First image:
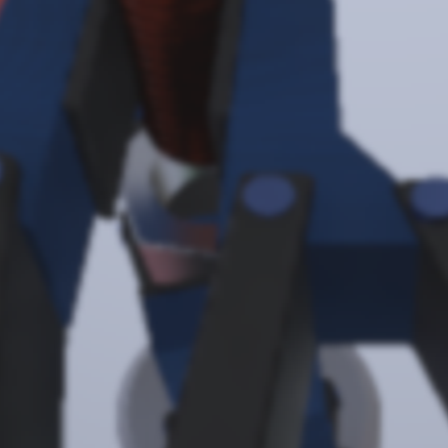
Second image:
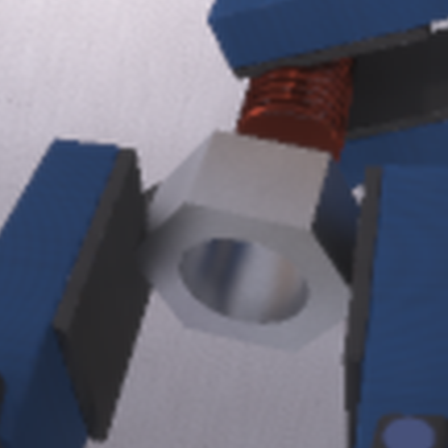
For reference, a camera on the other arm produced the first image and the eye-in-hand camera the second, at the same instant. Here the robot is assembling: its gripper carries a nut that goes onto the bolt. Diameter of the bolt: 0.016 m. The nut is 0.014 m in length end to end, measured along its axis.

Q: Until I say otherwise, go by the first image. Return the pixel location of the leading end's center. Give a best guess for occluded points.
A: (206,175)
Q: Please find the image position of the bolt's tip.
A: (202,124)
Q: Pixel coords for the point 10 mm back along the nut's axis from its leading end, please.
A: (214,205)
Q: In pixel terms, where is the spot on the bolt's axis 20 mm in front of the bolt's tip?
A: (217,200)
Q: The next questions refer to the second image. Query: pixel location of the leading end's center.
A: (267,207)
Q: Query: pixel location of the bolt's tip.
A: (287,147)
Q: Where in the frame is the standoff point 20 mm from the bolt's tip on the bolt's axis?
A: (266,245)
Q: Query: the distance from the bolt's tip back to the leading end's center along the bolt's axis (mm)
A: 13.7 mm
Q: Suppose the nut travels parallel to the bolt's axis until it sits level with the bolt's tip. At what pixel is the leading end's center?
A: (281,142)
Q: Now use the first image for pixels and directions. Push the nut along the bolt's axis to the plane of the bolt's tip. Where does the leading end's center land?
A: (195,121)
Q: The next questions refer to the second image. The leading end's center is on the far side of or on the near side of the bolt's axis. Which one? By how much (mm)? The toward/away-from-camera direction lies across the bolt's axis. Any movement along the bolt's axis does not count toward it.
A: Near side, 0.6 mm
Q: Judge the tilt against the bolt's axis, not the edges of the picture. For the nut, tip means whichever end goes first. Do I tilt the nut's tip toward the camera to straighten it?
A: No.
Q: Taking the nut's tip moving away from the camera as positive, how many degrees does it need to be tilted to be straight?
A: 3.0°
